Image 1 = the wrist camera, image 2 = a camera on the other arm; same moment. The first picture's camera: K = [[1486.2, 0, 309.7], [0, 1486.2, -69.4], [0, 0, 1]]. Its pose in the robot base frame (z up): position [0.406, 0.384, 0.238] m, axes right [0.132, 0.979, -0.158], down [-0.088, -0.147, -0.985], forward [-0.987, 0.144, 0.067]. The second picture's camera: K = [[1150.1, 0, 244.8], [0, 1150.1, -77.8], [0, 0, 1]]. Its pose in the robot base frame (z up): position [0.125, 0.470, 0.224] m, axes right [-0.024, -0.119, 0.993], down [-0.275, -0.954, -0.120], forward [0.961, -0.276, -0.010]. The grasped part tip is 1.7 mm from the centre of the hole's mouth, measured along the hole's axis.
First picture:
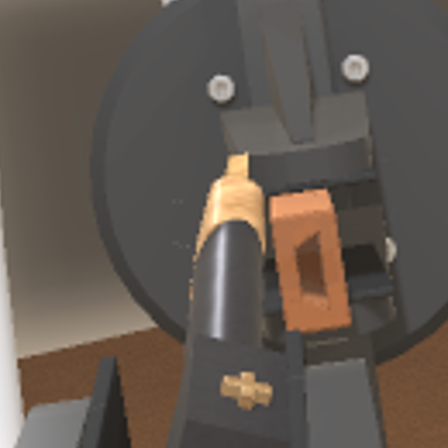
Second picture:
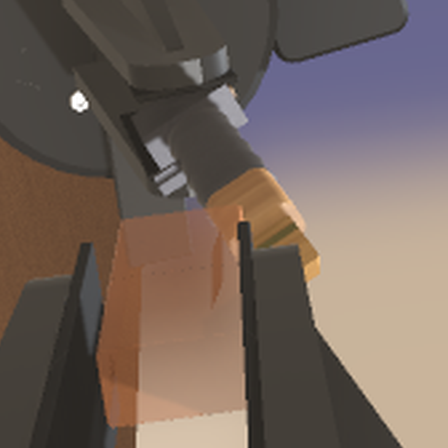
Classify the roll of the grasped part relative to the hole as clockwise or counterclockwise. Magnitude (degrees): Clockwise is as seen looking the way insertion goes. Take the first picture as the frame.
Clockwise, 22°
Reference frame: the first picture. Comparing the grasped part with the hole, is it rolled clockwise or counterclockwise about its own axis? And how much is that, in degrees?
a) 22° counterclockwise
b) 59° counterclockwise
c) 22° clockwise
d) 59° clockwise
c
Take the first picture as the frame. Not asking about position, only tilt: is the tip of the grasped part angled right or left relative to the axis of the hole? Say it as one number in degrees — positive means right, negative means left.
0
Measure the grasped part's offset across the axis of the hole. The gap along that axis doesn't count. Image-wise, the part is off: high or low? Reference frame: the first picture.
High
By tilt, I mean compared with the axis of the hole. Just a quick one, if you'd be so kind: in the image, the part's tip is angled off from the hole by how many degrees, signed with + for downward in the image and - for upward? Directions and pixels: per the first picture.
-12°
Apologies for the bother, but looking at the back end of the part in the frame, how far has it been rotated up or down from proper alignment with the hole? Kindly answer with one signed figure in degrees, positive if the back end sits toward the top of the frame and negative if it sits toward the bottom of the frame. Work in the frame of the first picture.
-12°
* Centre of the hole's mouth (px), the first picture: [311, 272]
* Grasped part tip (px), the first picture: [232, 180]
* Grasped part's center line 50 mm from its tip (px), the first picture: [221, 387]
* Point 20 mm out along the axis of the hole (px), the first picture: [317, 307]
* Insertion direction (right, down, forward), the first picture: [-0.03, 0.05, 1.00]
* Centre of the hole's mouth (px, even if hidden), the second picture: [185, 241]
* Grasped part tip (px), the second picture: [297, 280]
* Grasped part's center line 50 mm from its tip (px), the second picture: [207, 146]
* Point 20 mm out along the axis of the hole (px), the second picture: [188, 171]
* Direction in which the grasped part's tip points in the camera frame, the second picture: [0.24, 0.11, -0.97]
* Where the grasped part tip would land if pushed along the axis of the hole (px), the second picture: [299, 287]
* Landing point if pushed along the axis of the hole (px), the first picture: [232, 178]
